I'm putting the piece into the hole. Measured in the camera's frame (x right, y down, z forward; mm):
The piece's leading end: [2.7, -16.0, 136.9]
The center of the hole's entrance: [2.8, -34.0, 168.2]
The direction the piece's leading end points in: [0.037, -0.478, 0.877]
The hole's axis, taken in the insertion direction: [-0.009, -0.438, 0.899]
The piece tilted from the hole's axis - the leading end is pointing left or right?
right

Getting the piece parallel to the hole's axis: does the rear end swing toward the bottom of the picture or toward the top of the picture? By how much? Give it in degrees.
up, 3°

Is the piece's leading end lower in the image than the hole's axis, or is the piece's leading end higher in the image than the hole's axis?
lower

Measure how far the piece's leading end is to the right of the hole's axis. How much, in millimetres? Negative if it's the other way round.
-0.4
